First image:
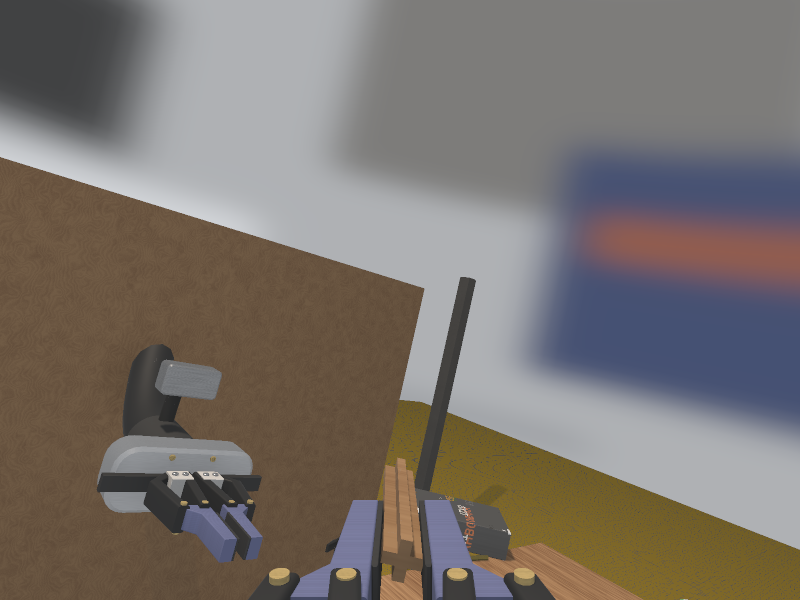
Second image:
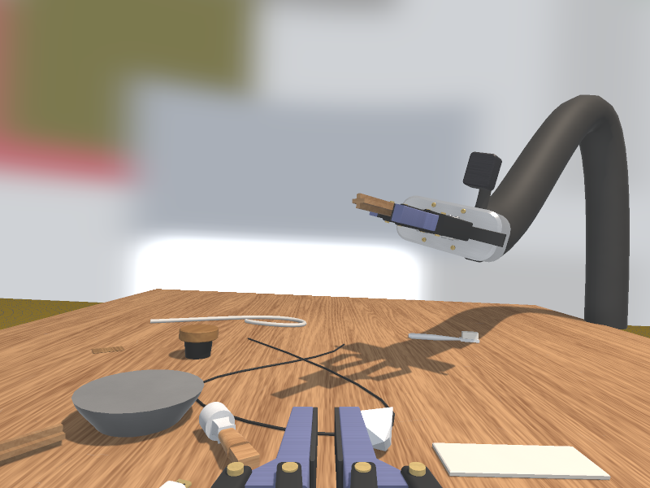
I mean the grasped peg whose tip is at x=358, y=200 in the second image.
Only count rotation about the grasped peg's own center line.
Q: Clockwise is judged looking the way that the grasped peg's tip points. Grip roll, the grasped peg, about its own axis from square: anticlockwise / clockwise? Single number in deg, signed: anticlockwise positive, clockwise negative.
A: -13
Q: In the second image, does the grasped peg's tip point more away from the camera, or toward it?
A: Toward
